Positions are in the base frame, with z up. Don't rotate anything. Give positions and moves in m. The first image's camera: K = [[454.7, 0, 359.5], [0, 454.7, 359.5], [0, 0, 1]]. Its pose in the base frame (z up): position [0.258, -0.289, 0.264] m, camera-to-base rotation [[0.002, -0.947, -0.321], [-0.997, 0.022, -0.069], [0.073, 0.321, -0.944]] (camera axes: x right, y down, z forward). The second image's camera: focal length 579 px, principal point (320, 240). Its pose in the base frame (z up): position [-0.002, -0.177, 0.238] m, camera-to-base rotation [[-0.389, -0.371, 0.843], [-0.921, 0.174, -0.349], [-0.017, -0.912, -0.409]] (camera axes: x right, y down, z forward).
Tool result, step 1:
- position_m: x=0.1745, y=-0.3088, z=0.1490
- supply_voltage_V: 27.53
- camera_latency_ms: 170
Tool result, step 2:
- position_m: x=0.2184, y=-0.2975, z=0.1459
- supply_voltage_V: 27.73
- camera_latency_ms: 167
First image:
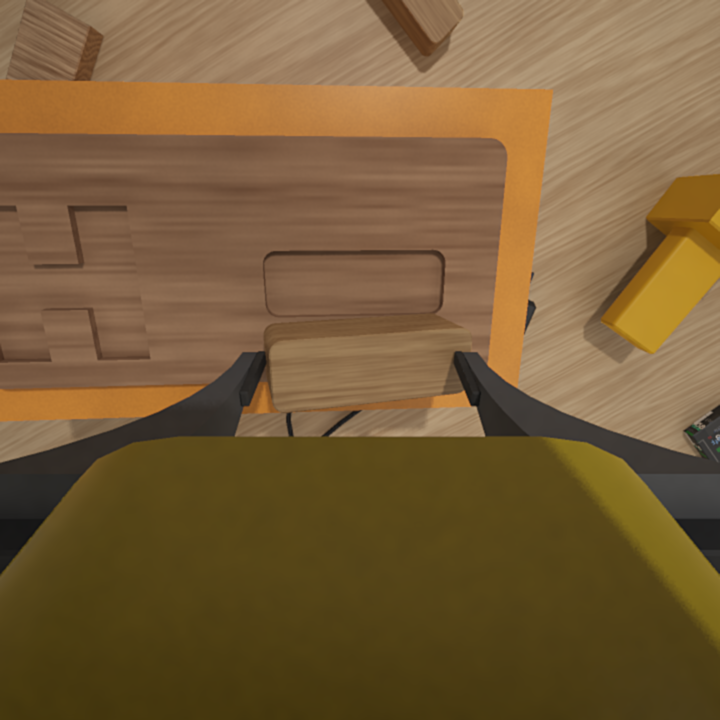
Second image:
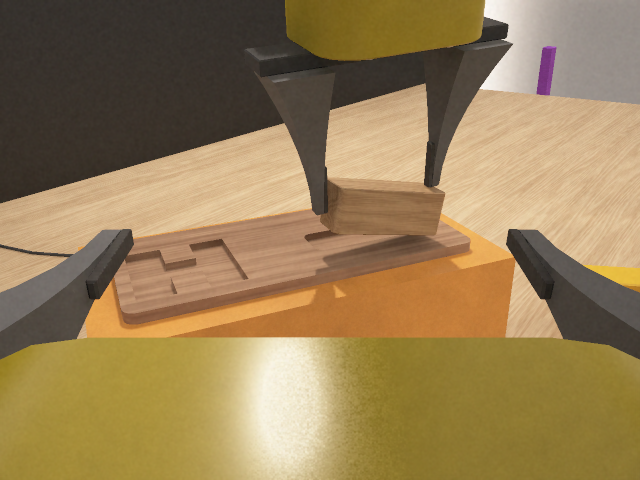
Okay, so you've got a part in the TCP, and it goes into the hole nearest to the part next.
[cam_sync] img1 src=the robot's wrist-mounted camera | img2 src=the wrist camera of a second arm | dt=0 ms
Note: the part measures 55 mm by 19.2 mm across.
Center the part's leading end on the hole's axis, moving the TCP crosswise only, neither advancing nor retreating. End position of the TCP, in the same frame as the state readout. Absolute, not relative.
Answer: x=0.2365, y=-0.2978, z=0.1459
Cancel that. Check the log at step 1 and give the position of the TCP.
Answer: x=0.1745, y=-0.3088, z=0.1490
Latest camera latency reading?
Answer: 167 ms
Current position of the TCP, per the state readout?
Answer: x=0.2184, y=-0.2975, z=0.1459
